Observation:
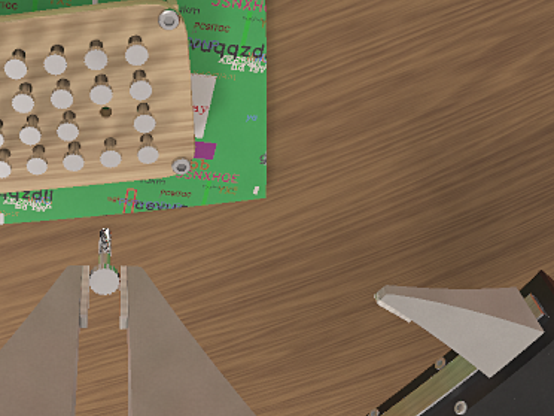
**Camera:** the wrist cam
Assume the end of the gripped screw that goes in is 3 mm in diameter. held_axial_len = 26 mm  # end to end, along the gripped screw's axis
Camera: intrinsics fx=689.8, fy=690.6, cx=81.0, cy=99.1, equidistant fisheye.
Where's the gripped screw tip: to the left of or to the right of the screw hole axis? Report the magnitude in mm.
0.3 mm left

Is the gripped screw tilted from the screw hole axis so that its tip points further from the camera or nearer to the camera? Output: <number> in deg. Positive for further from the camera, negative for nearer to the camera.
16

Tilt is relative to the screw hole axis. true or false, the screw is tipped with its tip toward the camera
false

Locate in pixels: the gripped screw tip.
[105, 232]

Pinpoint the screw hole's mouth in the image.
[106, 112]

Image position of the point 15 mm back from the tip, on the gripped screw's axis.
[104, 259]

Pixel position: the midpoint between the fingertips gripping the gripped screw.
[104, 271]

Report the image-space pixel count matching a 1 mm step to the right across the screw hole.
3.0

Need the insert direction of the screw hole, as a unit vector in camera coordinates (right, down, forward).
[0.03, -0.52, 0.86]

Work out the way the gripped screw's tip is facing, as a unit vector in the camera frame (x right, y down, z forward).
[0.04, -0.26, 0.97]

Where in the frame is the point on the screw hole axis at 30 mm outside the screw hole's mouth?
[106, 165]

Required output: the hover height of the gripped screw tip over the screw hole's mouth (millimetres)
59.7

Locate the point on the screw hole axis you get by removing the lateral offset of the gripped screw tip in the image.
[106, 232]

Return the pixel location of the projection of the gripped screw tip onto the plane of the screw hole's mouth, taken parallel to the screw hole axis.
[105, 112]

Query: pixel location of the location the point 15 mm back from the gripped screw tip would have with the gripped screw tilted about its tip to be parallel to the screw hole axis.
[105, 273]
